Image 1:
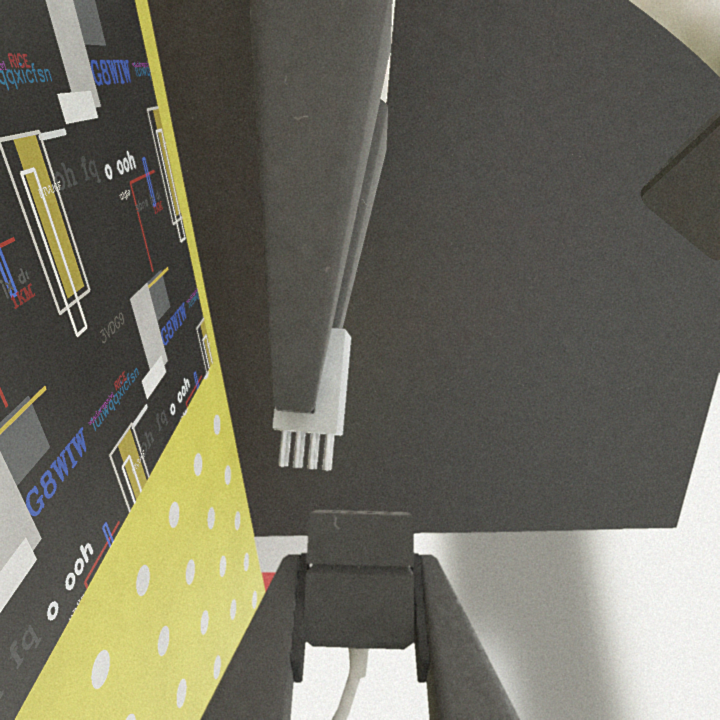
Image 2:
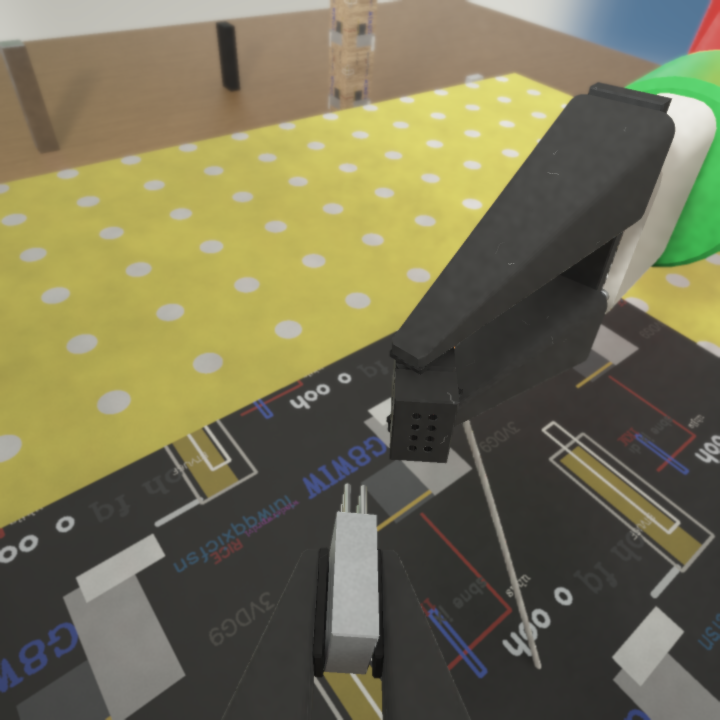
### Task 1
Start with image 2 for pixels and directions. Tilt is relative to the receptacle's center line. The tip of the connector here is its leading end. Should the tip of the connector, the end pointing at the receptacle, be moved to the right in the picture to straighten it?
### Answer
Yes
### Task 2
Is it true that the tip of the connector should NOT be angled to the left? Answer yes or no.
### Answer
yes
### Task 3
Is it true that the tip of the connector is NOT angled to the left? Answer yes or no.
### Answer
no
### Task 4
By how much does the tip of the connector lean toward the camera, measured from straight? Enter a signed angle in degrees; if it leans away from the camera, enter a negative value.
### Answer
-3.2°
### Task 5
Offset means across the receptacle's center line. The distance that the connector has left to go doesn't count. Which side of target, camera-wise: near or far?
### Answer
Far.
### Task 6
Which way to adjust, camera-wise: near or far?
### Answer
Near.
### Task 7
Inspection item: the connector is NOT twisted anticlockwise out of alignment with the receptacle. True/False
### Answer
True
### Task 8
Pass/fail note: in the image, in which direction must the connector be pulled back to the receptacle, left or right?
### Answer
Right
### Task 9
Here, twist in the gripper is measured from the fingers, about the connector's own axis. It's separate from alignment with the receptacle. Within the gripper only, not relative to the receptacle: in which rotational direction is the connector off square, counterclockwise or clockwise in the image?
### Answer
Clockwise
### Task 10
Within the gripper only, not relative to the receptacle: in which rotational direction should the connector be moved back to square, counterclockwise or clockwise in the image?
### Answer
Counterclockwise
